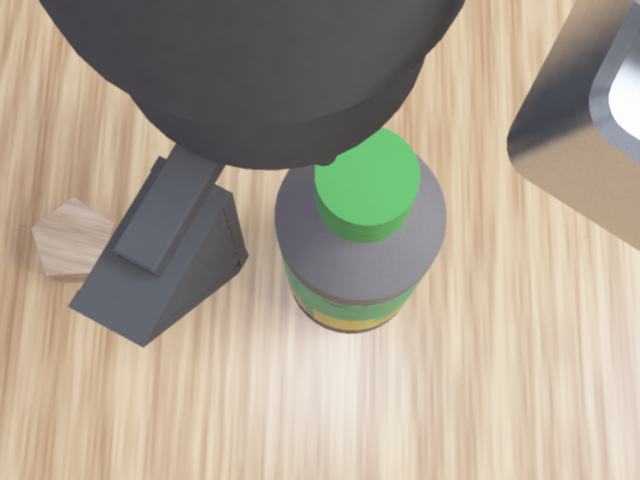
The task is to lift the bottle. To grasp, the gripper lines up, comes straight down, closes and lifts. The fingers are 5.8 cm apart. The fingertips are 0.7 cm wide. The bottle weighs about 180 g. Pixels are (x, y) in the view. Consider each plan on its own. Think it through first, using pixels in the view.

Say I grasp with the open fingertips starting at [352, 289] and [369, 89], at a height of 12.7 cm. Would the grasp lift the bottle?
Way in: clear.
The fingers overlap it by 0.9 cm from their tips.
Width at the pads: 2.7 cm
Once gripped, the pads press on it head-on.
Weight: about 180 g
Center of mass: [355, 242], 0.2 cm horizontally from the middle of where it's gripped
The pads can hold that.
Answer: Yes.

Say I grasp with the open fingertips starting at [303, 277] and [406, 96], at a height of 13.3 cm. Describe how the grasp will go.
Way in: clear.
The fingers overlap it by 0.3 cm from their tips.
Width at the pads: 2.7 cm
Once gripped, the pads press on it head-on.
Weight: about 180 g
Center of mass: [355, 242], 0.2 cm horizontally from the middle of where it's gripped
The pads can hold that.
Answer: It's held firmly, and lifts cleanly.

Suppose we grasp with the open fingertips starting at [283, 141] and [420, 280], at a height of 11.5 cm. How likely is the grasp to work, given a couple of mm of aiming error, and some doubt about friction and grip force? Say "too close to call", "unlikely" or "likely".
Way in: clear.
The fingers overlap it by 2.1 cm from their tips.
Width at the pads: 2.7 cm
Once gripped, the pads press on it about 10° from head-on.
Weight: about 180 g
Center of mass: [355, 242], 0.5 cm horizontally from the middle of where it's gripped
The pads can hold that.
Answer: likely

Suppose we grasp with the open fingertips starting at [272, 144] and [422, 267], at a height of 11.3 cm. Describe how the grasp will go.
Way in: clear.
The fingers overlap it by 2.3 cm from their tips.
Width at the pads: 2.8 cm
Once gripped, the pads press on it about 25° from head-on.
Weight: about 180 g
Center of mass: [355, 242], 0.5 cm horizontally from the middle of where it's gripped
The pads can hold that.
Answer: It's held firmly, and lifts cleanly.

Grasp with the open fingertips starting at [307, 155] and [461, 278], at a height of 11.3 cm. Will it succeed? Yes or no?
Way in: clear.
The fingers overlap it by 2.3 cm from their tips.
Width at the pads: 3.0 cm
Once gripped, the pads press on it about 20° from head-on.
Weight: about 180 g
Center of mass: [355, 242], 0.1 cm horizontally from the middle of where it's gripped
The pads can hold that.
Answer: Yes

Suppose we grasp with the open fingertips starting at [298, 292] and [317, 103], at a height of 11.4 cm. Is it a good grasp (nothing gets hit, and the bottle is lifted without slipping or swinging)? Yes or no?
Way in: clear.
The fingers overlap it by 2.2 cm from their tips.
They only catch its edge, so the first finger pushes it aside.
Answer: No
